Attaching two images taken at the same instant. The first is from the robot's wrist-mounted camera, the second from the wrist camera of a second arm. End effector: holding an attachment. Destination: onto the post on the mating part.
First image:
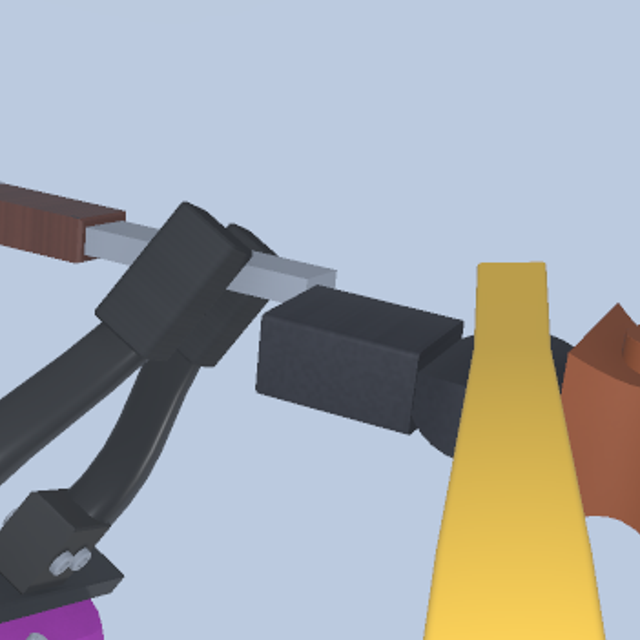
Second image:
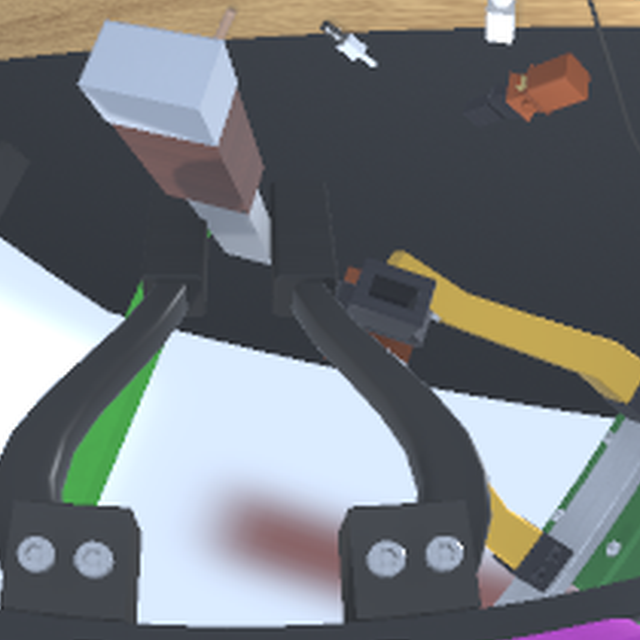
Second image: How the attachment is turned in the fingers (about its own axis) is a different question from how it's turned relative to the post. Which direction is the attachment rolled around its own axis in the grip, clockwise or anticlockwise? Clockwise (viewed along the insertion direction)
clockwise
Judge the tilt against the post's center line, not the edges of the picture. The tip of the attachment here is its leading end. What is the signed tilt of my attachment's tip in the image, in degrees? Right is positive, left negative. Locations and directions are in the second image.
2.9°
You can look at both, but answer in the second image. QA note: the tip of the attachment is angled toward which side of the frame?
Right
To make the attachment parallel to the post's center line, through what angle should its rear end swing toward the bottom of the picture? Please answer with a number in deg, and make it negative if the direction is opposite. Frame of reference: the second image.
-0.4
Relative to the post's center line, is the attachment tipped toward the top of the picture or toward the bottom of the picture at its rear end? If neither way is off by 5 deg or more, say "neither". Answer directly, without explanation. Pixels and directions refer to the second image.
neither
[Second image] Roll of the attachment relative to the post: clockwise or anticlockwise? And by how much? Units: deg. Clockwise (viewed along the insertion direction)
4.3 deg anticlockwise
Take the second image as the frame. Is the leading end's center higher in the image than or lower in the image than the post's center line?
lower
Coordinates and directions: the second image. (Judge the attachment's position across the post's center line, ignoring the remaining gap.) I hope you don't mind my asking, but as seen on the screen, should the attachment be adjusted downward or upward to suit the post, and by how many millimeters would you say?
Upward, 9 mm
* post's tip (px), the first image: [320, 288]
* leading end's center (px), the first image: [286, 337]
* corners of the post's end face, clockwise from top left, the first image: [307, 279], [337, 270], [333, 298], [304, 308]
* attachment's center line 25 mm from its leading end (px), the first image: [445, 378]
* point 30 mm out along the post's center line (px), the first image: [482, 327]
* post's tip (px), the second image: [252, 248]
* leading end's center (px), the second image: [394, 292]
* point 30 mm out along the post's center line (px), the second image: [267, 275]
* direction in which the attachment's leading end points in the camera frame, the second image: [-0.10, -0.36, -0.93]
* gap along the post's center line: 12 mm
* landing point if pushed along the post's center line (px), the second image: [397, 283]
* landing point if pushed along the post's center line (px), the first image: [218, 319]
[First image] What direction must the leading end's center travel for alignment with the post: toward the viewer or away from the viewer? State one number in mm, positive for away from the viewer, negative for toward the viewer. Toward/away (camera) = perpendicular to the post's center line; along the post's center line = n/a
32
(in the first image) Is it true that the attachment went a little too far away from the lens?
No
